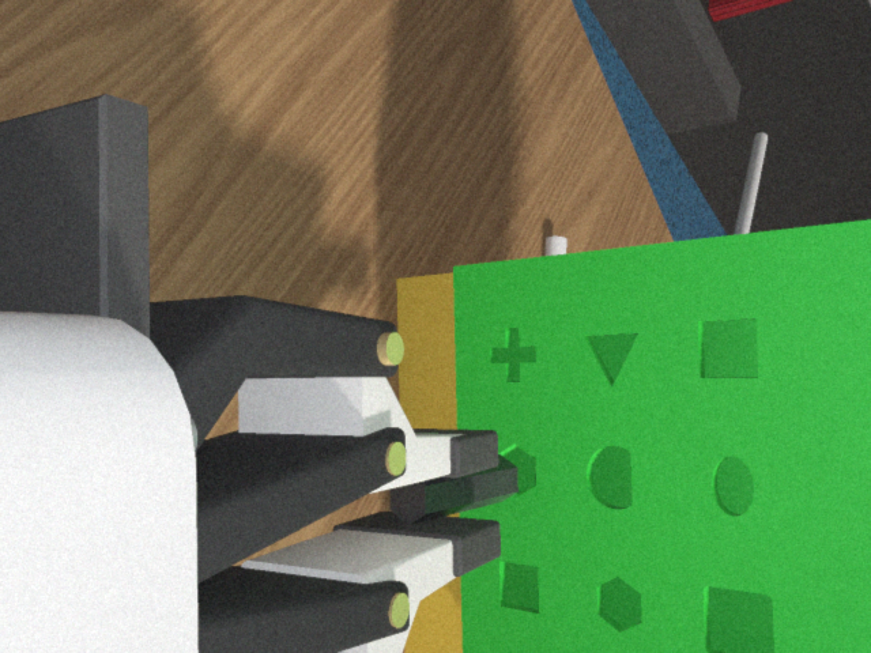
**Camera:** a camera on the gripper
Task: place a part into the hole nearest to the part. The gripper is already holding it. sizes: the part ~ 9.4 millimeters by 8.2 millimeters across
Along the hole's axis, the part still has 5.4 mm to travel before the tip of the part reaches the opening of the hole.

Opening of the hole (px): (515, 470)
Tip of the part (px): (500, 477)
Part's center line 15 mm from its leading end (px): (452, 488)
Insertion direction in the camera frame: [0.62, 0.02, 0.78]
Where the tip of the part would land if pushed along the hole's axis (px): (515, 474)
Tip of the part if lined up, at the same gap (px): (500, 473)
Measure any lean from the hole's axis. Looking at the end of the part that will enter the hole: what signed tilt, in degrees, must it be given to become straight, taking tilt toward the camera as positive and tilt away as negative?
-2°
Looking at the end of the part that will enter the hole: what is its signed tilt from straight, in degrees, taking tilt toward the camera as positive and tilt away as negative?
2°
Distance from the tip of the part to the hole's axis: 0.9 mm
